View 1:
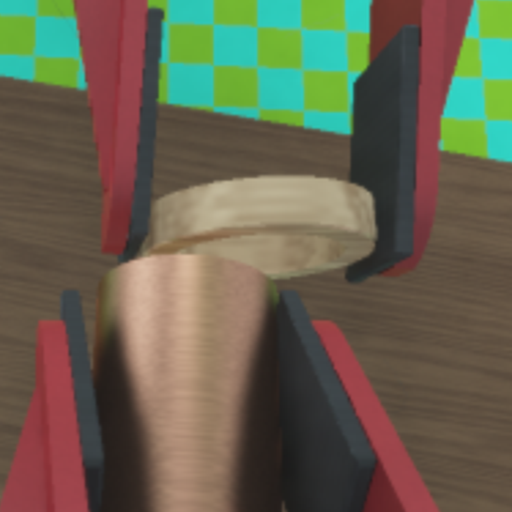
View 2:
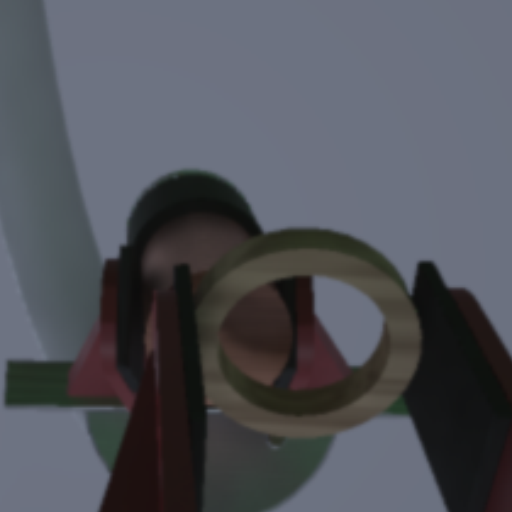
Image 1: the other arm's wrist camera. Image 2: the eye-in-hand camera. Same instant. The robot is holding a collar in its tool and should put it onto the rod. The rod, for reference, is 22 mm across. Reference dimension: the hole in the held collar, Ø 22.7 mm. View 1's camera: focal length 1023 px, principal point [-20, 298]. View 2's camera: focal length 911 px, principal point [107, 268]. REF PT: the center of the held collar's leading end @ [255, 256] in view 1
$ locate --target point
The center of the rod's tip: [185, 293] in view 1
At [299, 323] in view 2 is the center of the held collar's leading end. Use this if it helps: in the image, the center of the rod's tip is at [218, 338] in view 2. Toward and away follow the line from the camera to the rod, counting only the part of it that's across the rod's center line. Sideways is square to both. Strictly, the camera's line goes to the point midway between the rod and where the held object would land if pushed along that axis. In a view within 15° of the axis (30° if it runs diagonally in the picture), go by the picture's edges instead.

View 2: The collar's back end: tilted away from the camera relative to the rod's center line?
yes

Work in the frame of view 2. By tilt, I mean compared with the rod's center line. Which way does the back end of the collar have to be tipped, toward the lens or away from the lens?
Toward the lens

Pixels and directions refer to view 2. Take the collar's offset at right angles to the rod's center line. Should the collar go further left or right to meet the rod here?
left

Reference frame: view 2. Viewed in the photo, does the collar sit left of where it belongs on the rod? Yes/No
No

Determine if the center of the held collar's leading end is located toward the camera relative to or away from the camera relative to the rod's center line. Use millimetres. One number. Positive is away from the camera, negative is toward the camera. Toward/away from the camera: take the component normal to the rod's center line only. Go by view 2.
-1.7

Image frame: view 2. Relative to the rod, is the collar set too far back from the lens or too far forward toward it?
Too far forward toward the lens, 1.7 mm.

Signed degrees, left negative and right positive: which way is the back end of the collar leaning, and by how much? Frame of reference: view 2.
-10°

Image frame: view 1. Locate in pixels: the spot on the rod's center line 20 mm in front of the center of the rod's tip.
[188, 157]

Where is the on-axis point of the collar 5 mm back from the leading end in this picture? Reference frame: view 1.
[253, 220]

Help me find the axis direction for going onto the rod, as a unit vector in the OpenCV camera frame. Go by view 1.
[-0.10, 0.91, -0.40]

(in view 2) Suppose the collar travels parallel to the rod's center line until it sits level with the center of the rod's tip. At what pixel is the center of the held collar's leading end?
[287, 301]

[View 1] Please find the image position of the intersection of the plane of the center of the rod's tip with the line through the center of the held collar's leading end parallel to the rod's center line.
[256, 318]
